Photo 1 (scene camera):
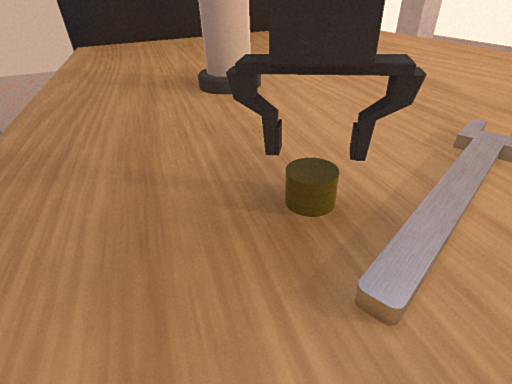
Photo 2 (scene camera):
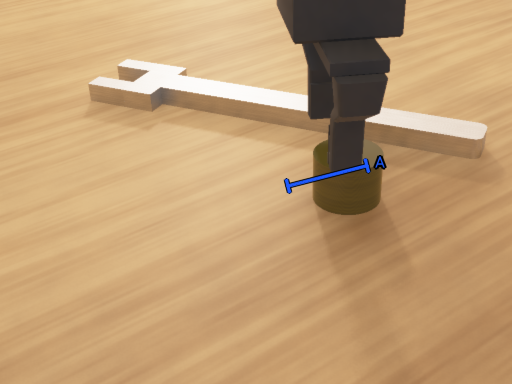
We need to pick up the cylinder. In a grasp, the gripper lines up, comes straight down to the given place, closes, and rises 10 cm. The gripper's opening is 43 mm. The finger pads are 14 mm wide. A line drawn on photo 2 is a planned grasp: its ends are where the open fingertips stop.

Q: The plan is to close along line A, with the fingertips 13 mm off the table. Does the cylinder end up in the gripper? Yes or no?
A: No

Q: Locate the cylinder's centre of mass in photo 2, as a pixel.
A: (347, 175)
